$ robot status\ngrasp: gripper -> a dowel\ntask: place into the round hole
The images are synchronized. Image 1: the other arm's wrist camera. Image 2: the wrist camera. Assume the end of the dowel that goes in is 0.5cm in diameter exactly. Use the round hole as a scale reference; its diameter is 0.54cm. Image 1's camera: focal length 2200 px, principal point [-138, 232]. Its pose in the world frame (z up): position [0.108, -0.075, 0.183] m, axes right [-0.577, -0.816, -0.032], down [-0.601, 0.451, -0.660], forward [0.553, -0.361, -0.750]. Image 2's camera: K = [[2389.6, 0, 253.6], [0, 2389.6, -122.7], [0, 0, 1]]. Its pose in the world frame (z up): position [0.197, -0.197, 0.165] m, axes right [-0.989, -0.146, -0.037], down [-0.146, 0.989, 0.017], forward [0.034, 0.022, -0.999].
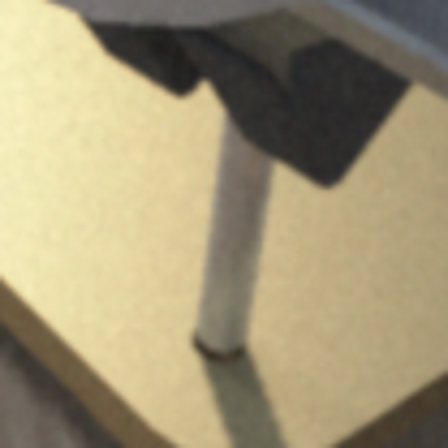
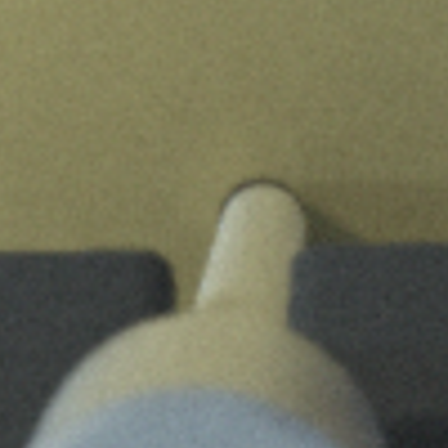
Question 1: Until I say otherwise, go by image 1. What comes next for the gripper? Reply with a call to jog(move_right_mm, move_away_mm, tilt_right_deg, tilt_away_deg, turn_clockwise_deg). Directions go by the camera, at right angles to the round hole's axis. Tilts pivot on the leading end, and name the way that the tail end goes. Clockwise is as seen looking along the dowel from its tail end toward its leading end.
jog(-0.1, 0.1, 0, 0, 0)
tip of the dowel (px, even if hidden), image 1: [221, 332]
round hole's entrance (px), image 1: [219, 341]
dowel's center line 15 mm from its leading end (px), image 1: [237, 227]
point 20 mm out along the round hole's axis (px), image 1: [239, 199]
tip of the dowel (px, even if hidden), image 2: [263, 225]
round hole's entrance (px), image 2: [262, 222]
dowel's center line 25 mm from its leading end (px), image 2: [247, 306]
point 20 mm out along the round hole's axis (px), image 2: [249, 282]
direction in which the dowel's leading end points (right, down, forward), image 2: [0.04, -0.02, 1.00]
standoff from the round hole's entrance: 1.4 mm
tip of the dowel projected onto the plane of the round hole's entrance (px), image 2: [264, 221]
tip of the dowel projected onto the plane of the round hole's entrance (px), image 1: [220, 342]
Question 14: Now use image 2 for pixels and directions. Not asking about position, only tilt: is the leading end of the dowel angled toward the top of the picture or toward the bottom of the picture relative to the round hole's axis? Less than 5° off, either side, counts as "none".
none
